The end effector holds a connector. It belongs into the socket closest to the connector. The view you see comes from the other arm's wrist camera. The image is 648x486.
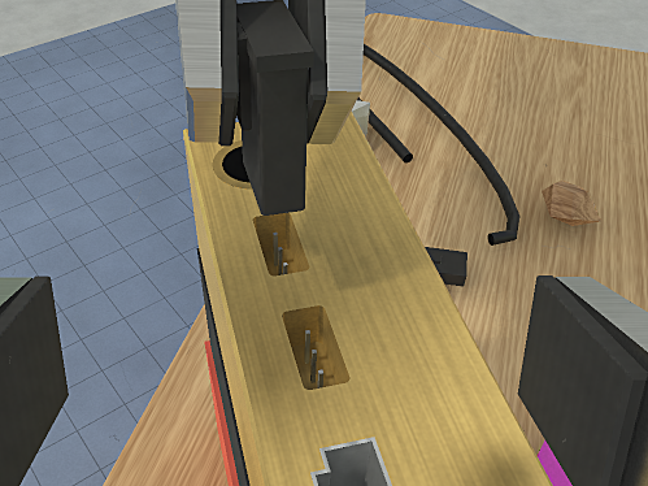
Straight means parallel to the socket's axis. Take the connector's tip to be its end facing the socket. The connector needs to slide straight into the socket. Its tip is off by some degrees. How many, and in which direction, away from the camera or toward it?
4 degrees, toward the camera.
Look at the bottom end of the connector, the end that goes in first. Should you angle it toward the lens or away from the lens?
away
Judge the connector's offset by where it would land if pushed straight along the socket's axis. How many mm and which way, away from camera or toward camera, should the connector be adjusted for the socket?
7.8 mm away from the camera.
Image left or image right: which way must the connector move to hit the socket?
Image right
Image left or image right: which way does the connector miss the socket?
Image left
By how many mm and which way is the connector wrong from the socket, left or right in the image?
1.1 mm left
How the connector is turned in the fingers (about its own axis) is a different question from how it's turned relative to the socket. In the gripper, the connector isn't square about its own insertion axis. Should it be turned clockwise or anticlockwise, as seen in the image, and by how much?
clockwise, 8°
